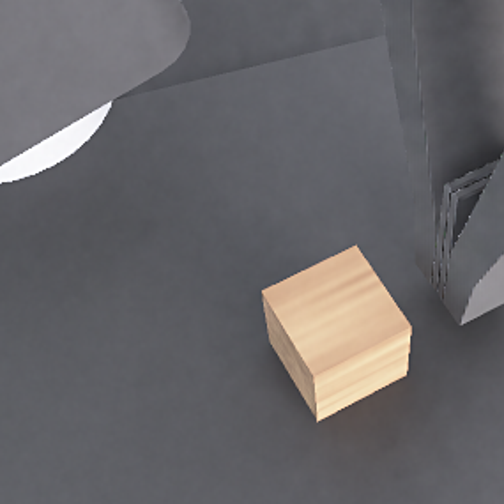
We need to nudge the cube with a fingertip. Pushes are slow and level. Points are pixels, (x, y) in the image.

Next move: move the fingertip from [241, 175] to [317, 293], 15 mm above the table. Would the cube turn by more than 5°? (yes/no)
no
